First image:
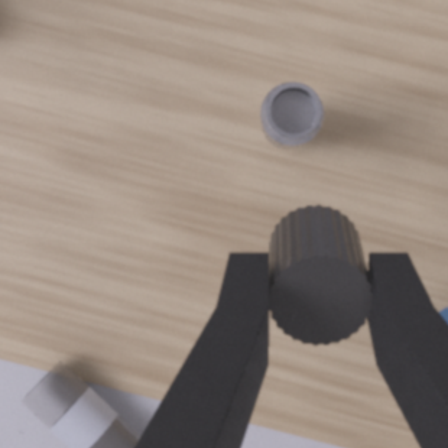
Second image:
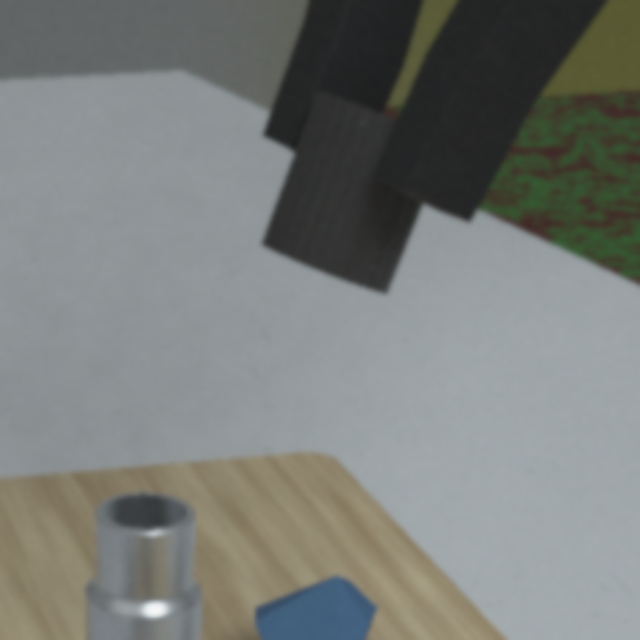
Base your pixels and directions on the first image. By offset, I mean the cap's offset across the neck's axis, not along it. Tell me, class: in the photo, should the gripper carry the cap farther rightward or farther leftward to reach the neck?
It should carry it farther leftward.

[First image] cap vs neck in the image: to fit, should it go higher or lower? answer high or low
high

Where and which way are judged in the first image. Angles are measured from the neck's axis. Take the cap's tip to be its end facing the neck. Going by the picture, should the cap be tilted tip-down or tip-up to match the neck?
tip-down
